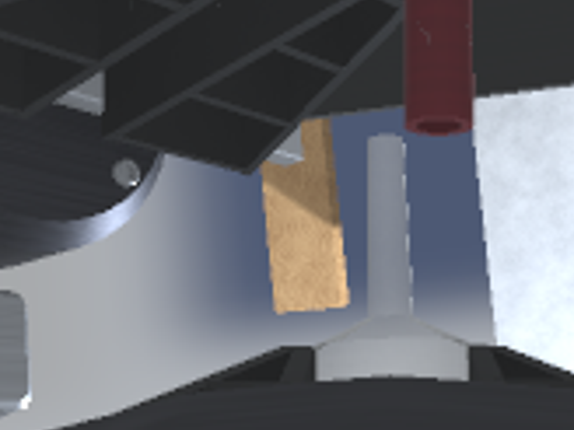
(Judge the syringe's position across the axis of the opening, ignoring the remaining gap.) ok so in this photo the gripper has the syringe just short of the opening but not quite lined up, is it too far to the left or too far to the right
too far to the left
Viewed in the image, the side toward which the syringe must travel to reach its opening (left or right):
Right
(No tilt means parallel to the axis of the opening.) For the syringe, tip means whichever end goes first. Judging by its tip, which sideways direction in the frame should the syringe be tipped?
Right
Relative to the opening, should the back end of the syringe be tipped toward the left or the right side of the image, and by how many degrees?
Toward the left side, 2 degrees
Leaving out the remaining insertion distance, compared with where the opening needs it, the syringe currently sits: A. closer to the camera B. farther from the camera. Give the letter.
A
